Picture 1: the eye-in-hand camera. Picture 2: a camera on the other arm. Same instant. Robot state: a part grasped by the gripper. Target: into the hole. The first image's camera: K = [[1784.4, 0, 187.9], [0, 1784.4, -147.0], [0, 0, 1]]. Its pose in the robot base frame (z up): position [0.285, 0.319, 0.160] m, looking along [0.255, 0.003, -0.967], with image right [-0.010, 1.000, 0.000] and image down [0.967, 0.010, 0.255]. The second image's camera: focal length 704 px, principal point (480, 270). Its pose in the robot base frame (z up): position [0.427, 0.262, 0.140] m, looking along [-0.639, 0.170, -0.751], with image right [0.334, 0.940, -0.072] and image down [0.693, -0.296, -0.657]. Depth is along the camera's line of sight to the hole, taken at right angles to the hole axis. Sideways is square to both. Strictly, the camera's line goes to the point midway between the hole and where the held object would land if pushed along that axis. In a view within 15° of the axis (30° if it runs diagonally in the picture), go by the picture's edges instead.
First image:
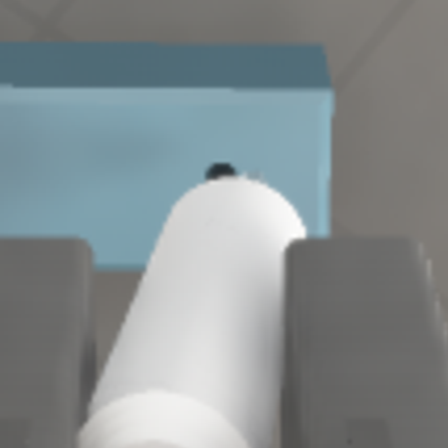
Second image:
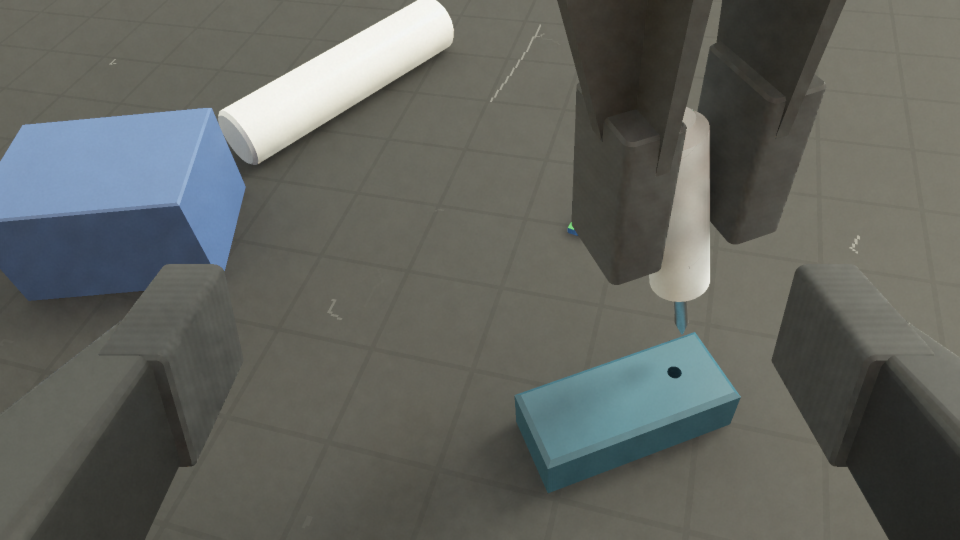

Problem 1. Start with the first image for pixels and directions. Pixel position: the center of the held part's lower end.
(257, 170)
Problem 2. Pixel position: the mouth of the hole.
(221, 177)
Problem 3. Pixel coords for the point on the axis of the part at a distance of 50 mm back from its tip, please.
(175, 440)
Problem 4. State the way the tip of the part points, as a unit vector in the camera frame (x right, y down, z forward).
[0.14, -0.16, 0.98]
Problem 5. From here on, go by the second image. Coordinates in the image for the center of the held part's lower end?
(682, 333)
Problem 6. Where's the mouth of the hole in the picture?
(674, 372)
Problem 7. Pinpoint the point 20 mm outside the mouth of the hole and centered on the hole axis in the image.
(687, 317)
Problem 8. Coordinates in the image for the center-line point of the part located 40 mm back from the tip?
(675, 199)
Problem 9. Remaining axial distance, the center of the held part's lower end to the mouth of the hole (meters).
0.0075 m
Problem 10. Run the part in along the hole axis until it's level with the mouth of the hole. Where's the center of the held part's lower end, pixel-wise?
(677, 353)
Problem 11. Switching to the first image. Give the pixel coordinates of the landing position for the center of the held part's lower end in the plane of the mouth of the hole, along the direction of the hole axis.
(254, 137)
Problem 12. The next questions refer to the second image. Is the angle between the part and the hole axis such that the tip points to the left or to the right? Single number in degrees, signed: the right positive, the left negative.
9
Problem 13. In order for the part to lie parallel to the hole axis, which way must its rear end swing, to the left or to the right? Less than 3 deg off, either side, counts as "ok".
right
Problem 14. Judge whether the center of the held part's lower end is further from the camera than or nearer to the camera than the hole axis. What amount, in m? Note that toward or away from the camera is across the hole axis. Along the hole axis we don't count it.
further, 0.0052 m
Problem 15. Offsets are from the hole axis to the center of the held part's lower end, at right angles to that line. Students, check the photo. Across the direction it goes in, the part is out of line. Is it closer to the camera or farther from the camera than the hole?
Farther
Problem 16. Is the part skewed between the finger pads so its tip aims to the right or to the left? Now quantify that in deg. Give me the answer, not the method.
right, 8 deg
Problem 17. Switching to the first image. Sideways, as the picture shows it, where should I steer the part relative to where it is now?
Further left
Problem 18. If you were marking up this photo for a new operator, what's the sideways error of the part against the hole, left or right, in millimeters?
Right, 3.4 mm
